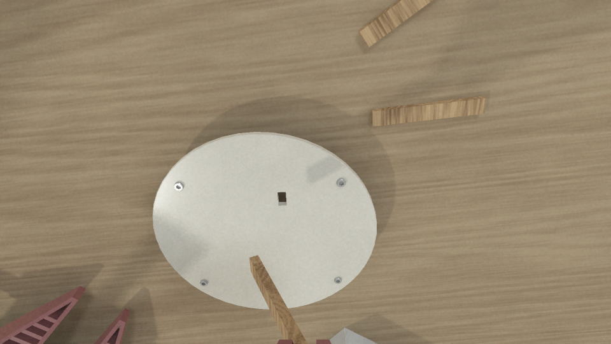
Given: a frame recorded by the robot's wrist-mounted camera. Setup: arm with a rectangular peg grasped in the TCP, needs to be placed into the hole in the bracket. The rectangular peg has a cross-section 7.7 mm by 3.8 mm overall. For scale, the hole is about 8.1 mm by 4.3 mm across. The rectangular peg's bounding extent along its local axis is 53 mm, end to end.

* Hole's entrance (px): [282, 198]
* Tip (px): [254, 263]
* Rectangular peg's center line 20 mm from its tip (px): [271, 295]
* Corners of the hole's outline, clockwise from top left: [277, 192], [285, 192], [286, 205], [278, 205]
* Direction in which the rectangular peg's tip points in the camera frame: [-0.45, -0.38, 0.81]
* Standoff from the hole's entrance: 0.034 m
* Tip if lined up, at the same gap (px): [276, 246]
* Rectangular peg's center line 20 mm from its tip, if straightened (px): [247, 303]
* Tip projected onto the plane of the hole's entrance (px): [263, 214]
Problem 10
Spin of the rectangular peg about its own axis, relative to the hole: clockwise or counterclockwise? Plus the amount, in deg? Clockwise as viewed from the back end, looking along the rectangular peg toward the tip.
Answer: 2 degrees clockwise
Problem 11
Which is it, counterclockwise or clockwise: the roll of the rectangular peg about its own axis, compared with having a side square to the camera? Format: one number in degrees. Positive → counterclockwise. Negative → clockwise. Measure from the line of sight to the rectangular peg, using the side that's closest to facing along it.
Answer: -16
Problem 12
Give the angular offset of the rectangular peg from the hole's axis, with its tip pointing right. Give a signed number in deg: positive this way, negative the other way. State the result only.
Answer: -25
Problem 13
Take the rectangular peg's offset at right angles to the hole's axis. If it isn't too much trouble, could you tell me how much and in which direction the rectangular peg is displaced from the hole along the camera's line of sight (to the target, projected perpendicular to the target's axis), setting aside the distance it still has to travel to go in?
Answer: 11 mm away from the camera
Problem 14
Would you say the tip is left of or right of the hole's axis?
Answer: Left
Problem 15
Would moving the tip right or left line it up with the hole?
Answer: Right
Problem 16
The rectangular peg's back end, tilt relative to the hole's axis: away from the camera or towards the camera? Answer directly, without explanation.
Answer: Towards
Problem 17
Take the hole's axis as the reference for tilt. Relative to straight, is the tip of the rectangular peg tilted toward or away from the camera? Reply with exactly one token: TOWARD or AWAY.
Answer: AWAY
